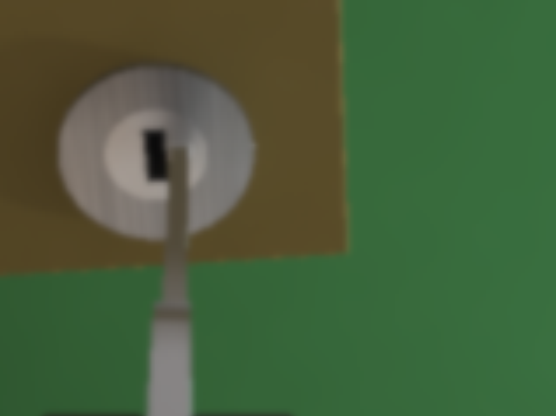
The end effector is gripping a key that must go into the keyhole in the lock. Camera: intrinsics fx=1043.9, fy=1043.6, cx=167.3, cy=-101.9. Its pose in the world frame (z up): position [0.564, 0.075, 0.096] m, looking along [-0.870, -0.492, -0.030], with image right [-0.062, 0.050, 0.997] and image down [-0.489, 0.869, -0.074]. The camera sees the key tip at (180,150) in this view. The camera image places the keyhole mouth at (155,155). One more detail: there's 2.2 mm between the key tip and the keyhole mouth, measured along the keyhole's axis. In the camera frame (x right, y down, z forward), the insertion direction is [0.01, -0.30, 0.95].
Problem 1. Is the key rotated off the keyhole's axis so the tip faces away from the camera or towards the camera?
towards

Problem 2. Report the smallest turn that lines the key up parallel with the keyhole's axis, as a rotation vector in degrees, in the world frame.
[2, -2, -11]

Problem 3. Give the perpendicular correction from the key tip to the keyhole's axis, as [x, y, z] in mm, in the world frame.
[-1.3, 1.2, -3.3]

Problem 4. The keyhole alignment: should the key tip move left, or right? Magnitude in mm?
left, 3 mm

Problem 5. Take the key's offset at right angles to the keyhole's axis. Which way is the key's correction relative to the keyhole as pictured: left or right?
Left

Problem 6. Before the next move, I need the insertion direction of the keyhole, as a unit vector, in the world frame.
[-0.68, -0.73, 0.00]

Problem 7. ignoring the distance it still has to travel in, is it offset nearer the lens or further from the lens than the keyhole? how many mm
nearer the lens, 2 mm

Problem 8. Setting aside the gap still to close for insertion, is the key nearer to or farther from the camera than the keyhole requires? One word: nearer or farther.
nearer

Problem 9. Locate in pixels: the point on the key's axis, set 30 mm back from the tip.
(173,354)

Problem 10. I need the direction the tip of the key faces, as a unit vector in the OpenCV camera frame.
[0.03, -0.48, 0.88]

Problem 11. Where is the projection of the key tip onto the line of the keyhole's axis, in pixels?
(155,164)

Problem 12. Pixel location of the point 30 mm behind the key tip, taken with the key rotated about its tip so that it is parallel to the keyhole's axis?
(181,309)
